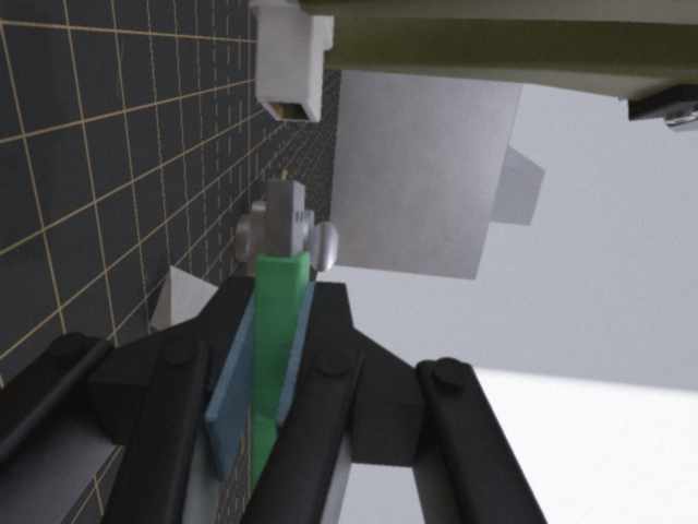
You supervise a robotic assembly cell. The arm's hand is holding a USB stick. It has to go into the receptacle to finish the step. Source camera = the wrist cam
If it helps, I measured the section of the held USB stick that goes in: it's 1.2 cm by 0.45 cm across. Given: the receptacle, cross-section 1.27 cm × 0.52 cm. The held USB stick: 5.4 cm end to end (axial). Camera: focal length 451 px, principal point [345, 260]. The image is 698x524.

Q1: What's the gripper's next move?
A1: It's lined up and straight, so guide it straight in.

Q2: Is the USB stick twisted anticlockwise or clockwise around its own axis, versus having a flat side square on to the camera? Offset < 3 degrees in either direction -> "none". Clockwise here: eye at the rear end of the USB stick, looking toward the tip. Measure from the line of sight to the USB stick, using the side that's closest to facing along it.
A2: anticlockwise

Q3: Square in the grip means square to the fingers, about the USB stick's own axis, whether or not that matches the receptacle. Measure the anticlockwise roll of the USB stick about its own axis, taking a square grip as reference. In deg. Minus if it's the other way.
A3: 0.0
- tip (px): [287, 182]
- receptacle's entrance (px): [290, 111]
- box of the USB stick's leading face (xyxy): [266, 178, 305, 185]
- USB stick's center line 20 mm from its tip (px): [283, 300]
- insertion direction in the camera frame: [0.06, -0.99, -0.10]
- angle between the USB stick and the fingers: 62.5 degrees
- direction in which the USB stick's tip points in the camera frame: [0.05, -0.99, -0.10]
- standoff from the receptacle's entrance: 11.4 mm
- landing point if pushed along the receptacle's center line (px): [290, 111]
